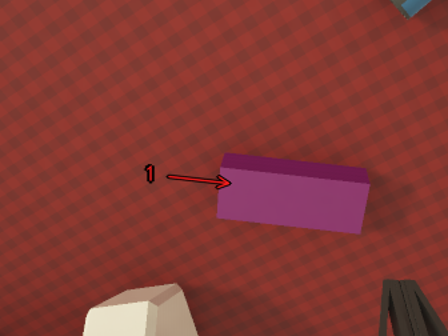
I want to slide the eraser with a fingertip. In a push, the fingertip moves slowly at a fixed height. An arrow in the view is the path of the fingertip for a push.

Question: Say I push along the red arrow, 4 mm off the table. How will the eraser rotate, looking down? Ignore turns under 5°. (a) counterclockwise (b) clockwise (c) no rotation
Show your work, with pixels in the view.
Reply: The push goes from (168, 176) to (228, 183).
In the view, it goes mostly right.
The center of mass is at (291, 192).
The push's line passes through the center of mass.
Pushing right, through the center of mass, slides it with almost no turn.
Answer: c
